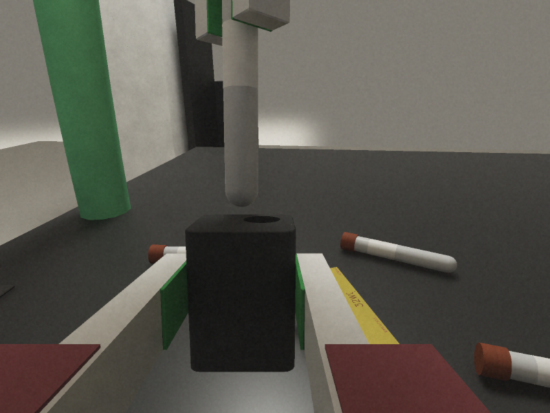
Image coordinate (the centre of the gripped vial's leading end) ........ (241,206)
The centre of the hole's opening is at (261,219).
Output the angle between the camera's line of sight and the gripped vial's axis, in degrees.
82°

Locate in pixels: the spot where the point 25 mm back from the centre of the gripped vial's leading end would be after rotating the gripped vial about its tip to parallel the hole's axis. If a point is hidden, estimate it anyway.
(240,143)

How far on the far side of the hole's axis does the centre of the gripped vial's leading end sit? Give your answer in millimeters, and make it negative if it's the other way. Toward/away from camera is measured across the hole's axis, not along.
10.5

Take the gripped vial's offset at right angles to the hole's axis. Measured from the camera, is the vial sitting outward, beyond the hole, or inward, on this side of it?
Outward

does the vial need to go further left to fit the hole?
no

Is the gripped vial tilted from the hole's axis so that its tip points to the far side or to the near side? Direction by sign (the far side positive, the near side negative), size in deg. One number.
0

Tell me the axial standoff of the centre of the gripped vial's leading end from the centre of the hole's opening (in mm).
3.4 mm

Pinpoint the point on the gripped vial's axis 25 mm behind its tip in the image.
(241,144)

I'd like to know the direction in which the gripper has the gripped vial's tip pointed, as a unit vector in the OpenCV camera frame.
[-0.01, 0.99, 0.15]

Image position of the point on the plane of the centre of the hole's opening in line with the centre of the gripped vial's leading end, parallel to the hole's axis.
(242,214)

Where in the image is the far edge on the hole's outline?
(261,216)

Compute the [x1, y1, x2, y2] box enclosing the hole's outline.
[243, 216, 280, 222]
